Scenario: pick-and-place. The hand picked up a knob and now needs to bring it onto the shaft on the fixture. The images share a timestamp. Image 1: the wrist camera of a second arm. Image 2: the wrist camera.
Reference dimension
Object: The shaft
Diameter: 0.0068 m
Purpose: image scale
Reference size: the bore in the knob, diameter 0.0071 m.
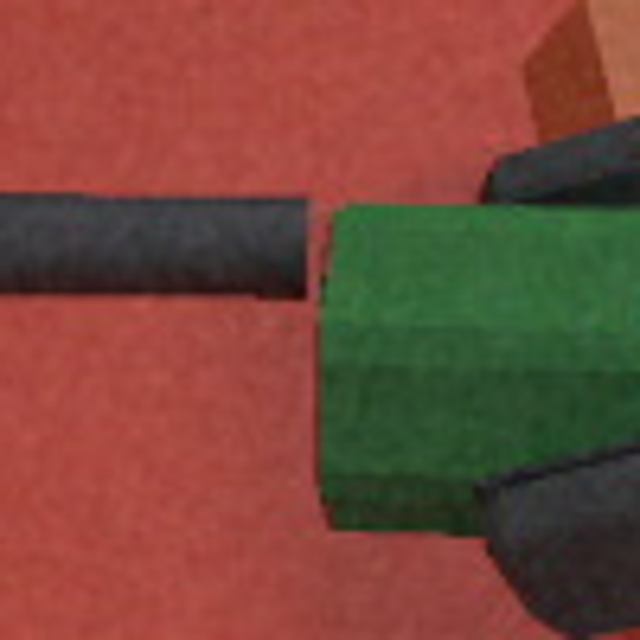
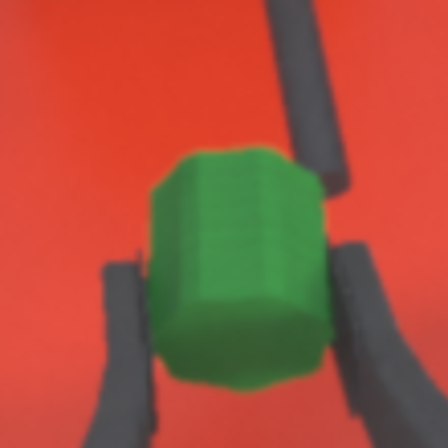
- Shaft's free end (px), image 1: (307, 247)
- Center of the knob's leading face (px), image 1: (332, 363)
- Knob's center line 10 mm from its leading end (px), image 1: (492, 369)
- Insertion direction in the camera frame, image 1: [-1.00, -0.01, 0.05]
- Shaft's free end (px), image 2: (325, 186)
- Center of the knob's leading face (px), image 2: (235, 198)
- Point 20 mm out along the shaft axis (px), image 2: (354, 332)
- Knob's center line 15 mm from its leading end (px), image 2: (239, 302)
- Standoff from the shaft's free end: 1.5 mm
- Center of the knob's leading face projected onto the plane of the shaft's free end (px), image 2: (233, 187)
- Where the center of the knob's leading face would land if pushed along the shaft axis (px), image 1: (308, 363)
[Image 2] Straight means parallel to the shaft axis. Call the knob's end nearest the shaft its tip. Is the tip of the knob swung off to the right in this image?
Yes.
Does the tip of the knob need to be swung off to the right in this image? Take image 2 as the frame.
No.
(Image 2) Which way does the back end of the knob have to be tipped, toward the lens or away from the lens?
Away from the lens
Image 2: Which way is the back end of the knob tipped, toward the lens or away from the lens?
Toward the lens
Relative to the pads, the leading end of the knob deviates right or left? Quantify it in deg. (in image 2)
5° right
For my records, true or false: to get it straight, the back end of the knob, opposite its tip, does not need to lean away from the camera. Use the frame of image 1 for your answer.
False
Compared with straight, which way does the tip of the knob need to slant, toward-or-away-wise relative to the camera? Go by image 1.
Toward the camera
